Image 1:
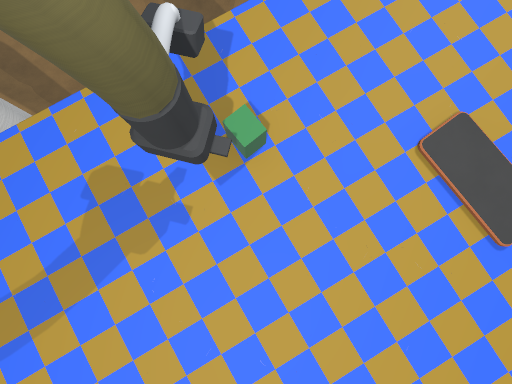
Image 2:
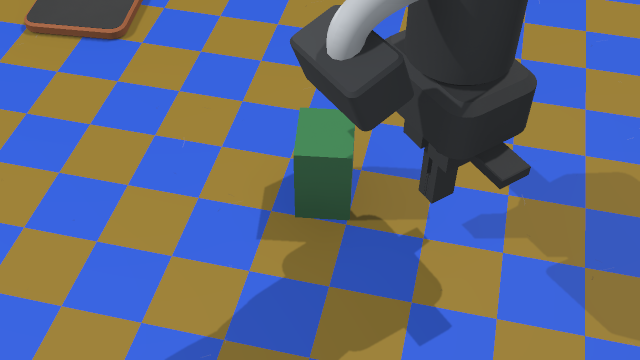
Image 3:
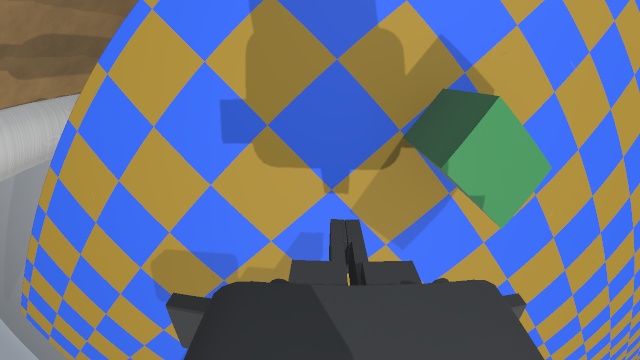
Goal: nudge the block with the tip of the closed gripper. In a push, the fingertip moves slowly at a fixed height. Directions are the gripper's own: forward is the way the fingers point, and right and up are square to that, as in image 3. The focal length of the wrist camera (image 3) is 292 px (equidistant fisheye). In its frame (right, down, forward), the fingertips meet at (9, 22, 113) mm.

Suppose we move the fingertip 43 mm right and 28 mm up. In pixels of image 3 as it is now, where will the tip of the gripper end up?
(458, 170)

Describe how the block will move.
It slides along with almost no turn.

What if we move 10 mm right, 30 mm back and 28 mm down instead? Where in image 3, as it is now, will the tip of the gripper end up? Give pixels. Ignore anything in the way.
(369, 341)

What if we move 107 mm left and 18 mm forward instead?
(134, 204)

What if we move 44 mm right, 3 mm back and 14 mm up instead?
(456, 206)
